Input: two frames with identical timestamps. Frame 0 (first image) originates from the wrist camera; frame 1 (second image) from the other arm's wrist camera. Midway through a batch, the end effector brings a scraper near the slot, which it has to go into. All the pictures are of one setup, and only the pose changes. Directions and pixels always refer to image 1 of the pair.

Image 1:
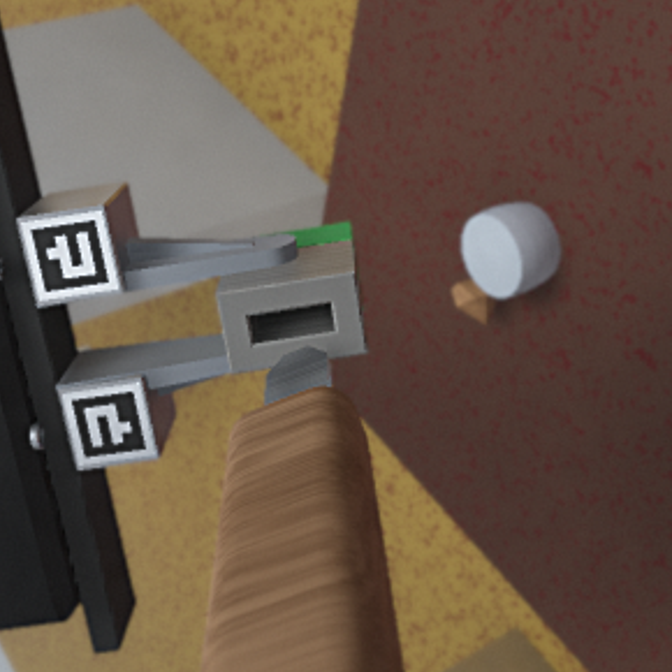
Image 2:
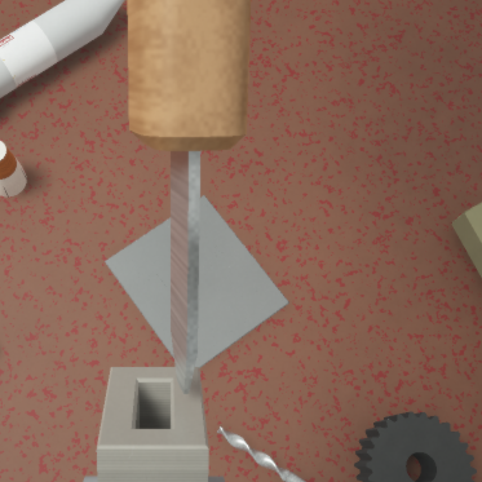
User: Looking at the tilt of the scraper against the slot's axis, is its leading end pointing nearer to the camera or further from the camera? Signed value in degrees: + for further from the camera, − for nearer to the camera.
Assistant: 0
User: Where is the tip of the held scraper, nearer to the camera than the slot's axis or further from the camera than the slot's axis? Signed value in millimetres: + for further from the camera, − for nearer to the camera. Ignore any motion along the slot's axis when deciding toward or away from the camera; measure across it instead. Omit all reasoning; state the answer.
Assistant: 4.4
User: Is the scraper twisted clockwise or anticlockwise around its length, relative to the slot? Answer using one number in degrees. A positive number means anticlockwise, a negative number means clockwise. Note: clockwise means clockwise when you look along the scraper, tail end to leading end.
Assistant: 12
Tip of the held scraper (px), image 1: (297, 352)
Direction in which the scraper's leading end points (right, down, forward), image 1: [-0.05, -0.26, 0.96]
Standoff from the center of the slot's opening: 2.4 mm

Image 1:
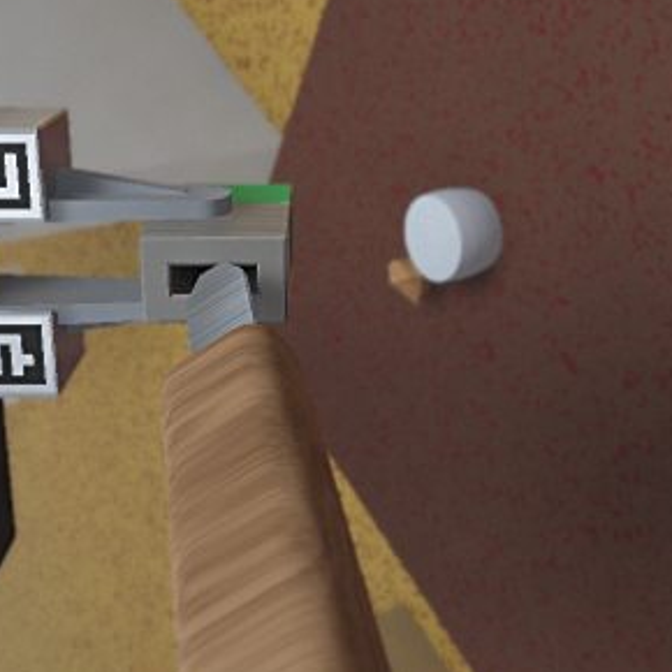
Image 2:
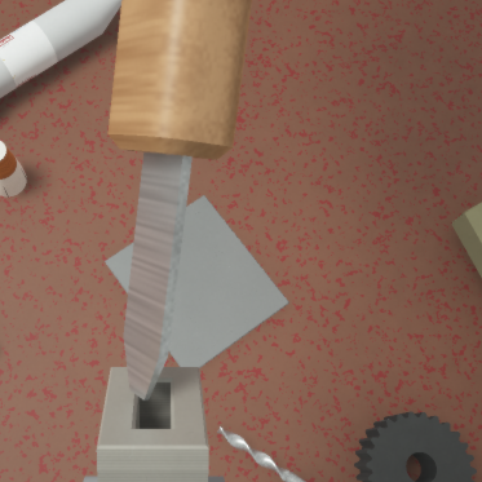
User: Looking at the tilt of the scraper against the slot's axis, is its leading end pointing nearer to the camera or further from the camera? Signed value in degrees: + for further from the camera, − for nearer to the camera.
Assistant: -4
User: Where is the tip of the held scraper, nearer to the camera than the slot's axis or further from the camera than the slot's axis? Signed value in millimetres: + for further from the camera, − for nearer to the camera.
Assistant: -2.2
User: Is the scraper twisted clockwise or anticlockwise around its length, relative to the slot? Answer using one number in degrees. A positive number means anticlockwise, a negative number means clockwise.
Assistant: 31
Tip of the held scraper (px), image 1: (212, 270)
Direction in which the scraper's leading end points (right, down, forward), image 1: [-0.18, -0.40, 0.90]
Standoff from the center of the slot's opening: 1.2 mm

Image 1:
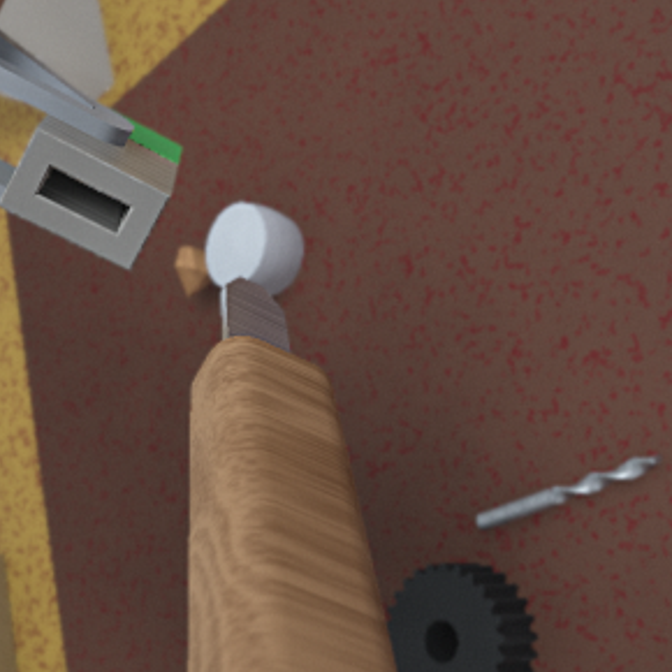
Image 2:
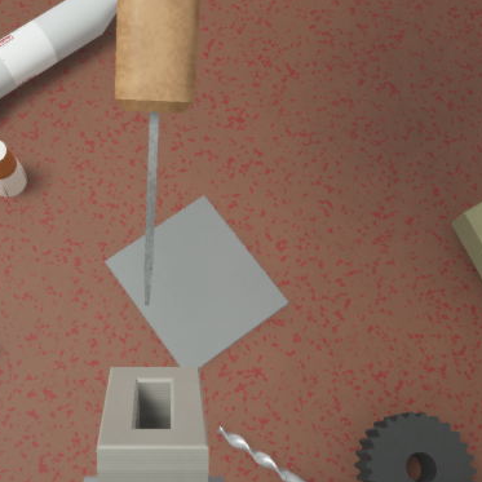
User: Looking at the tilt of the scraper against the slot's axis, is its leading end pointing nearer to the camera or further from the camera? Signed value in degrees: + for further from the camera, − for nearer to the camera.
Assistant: -3
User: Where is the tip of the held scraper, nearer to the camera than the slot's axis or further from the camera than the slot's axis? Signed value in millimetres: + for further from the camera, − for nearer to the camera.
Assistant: 6.9
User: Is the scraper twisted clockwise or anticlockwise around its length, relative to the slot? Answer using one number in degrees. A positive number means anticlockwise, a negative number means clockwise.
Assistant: 1
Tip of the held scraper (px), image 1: (250, 283)
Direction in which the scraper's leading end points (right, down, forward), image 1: [-0.12, -0.38, 0.92]
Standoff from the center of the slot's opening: 4.8 mm

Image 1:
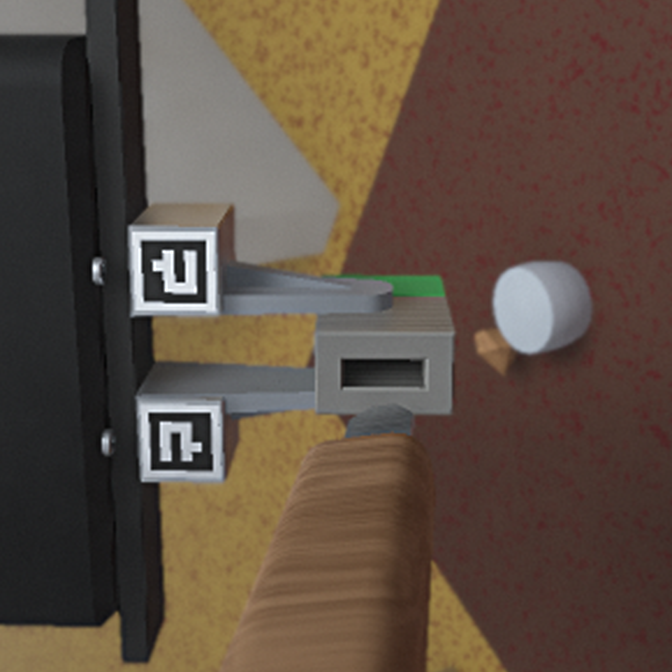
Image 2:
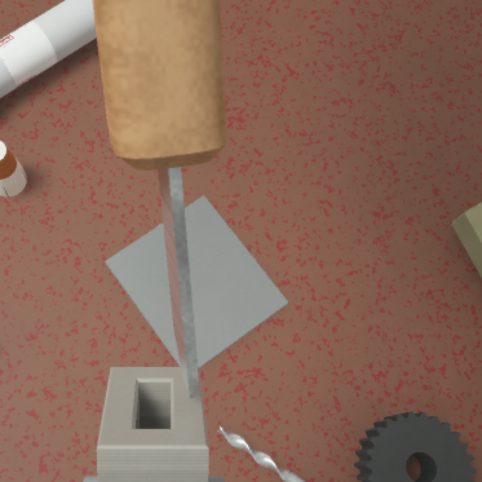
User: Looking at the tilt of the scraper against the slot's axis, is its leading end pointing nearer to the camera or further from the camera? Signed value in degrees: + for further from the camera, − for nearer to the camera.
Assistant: 6
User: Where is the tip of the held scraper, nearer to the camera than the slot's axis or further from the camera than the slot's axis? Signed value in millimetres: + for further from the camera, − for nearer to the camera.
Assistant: 5.5
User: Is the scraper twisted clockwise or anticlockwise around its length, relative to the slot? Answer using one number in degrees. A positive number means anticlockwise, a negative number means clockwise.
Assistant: 9
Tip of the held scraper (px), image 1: (384, 407)
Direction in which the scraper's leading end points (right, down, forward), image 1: [0.09, -0.16, 0.98]
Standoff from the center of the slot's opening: 2.0 mm
